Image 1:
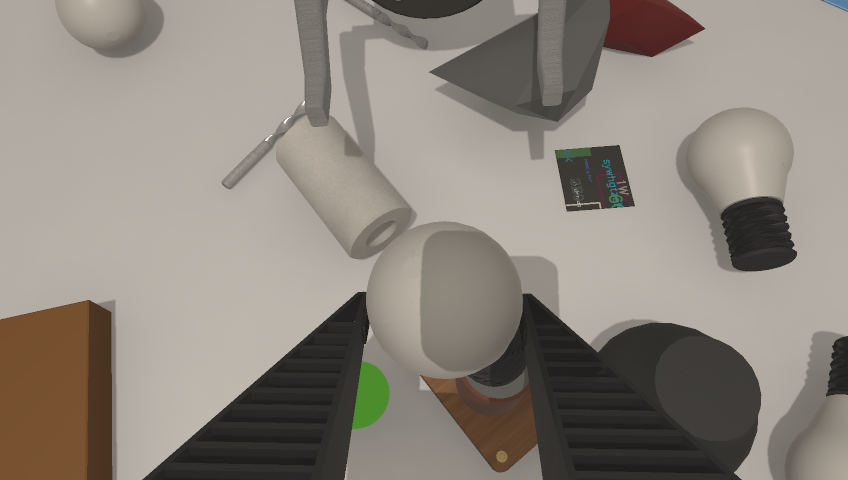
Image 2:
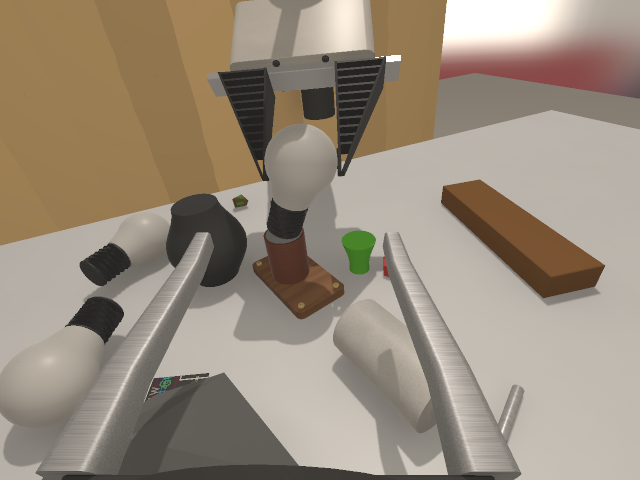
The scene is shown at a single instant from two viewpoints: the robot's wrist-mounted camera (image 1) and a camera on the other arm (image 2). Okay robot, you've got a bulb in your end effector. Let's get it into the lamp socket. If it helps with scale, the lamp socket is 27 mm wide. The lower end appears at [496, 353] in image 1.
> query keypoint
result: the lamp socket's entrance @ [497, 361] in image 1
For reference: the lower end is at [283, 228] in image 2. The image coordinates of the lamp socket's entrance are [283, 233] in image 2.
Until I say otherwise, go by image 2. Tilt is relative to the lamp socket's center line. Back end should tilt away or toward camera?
away
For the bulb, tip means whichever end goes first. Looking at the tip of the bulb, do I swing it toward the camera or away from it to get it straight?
Toward
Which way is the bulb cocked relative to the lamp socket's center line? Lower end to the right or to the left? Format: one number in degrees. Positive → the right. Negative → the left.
-19
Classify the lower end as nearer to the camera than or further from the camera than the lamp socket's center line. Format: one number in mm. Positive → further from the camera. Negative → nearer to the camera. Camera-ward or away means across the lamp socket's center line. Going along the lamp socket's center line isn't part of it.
-2.1
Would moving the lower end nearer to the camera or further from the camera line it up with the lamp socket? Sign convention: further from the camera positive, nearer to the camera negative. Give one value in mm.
2.1
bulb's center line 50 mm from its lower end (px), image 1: [449, 304]
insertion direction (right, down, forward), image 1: [0.03, 0.41, 0.91]
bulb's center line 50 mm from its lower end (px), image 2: [299, 168]
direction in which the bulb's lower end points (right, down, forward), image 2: [-0.27, 0.74, 0.62]
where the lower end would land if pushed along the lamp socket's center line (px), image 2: [284, 234]
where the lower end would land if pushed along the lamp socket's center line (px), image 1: [494, 356]
